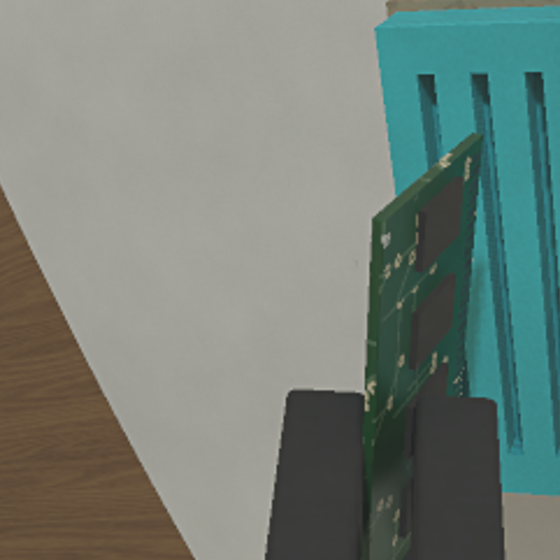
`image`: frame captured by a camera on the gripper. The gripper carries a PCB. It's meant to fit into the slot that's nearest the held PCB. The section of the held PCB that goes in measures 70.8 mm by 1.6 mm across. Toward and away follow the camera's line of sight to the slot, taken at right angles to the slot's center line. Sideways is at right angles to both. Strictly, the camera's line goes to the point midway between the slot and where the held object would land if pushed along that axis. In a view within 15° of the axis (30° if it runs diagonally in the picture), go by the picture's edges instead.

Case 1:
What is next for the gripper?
Swing the PCB's tail end 5 degrees right, pivoting on its leading end. Roll it 10 degrees counterclockwise, as seen from its tail end. Then push it straight in.
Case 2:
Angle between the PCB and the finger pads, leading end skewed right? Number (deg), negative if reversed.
22
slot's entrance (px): (499, 278)
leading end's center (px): (459, 356)
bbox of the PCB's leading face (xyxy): [439, 141, 482, 533]
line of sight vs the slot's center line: 30 degrees
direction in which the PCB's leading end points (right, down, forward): [0.35, -0.31, 0.88]
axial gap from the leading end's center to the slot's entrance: 0.0264 m
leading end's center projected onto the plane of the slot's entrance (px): (501, 279)
